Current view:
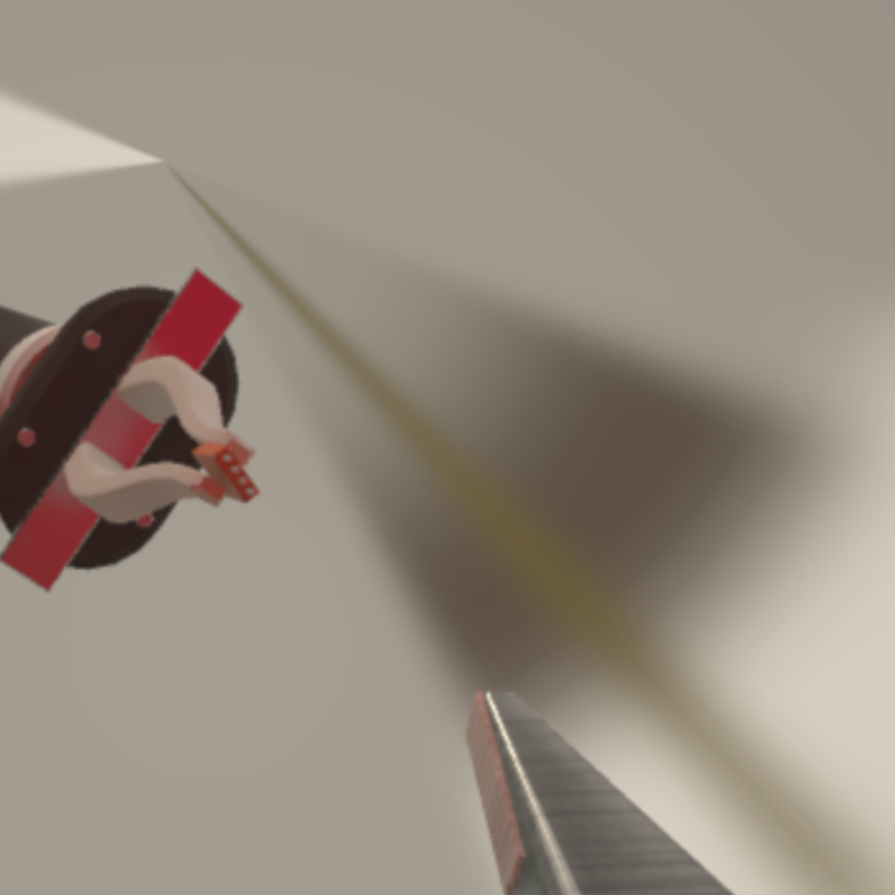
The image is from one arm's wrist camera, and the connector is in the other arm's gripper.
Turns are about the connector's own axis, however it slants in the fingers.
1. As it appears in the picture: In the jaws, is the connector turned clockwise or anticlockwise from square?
Clockwise
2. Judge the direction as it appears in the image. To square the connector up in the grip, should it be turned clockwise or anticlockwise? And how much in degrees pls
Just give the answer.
18.6° anticlockwise
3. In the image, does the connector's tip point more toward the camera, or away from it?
Toward
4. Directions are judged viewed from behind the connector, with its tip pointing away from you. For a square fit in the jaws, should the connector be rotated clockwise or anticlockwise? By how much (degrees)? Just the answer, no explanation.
18.6° clockwise
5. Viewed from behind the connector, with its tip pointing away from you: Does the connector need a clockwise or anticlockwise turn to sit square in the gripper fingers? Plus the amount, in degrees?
18.6° clockwise
